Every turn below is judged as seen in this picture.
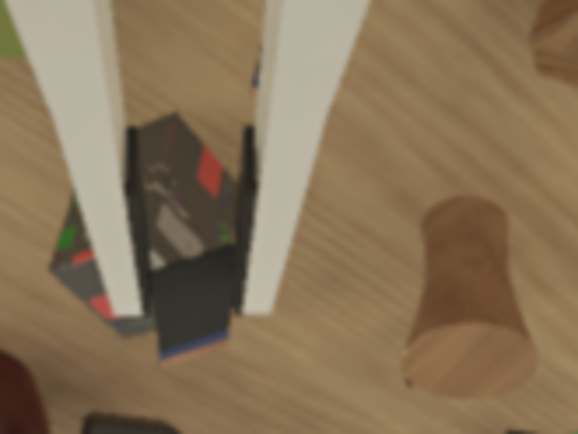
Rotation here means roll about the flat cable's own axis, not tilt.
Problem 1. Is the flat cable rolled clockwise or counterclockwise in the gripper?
counterclockwise
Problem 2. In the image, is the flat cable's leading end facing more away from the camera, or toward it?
away
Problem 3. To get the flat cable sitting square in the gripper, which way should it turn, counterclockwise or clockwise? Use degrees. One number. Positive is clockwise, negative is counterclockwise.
19
